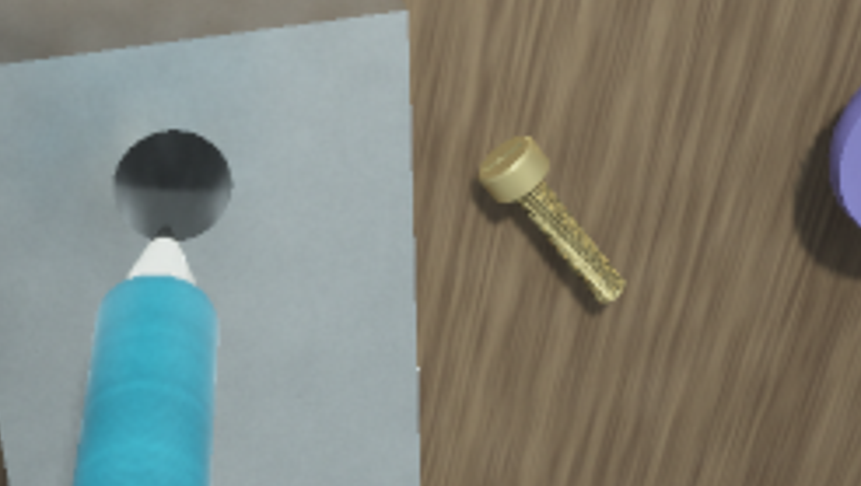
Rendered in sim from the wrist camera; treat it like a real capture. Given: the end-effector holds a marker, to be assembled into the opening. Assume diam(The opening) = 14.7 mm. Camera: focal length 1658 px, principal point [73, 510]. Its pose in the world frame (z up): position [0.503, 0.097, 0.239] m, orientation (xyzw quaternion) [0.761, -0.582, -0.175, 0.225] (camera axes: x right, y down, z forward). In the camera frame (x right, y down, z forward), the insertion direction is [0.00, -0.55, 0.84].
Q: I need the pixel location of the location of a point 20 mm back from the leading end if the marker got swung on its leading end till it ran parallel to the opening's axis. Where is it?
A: [173, 300]
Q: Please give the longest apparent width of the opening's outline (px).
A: 119
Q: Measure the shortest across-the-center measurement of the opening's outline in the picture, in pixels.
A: 111
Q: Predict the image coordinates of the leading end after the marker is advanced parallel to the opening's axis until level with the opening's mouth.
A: [165, 225]
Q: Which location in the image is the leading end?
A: [166, 229]
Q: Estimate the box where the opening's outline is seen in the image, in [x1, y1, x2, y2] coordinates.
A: [113, 129, 231, 242]
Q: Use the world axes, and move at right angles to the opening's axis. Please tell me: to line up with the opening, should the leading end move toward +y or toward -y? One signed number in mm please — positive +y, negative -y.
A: 1
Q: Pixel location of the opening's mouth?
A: [172, 187]
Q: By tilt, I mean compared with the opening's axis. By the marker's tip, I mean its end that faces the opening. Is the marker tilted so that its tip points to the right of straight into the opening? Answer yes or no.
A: yes
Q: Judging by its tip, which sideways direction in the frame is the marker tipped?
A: Right
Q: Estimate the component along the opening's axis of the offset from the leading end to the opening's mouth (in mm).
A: 1
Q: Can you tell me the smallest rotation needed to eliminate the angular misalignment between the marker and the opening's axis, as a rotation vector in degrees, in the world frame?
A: [3, 10, 0]
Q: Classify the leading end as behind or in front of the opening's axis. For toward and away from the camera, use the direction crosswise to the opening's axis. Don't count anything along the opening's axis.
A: Behind
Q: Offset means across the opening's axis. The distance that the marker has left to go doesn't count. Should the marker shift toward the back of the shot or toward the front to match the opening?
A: Toward the front
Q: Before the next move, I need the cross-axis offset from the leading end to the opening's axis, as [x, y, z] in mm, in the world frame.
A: [5.1, 0.6, 0.0]
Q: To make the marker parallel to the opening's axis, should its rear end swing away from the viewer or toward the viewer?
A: Toward
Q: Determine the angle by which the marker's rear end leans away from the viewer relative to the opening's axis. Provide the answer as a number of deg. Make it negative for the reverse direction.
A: 8.4
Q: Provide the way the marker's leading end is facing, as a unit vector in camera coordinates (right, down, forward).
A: [0.09, -0.67, 0.74]
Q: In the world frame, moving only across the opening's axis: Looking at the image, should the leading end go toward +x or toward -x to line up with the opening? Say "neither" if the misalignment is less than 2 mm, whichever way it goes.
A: +x
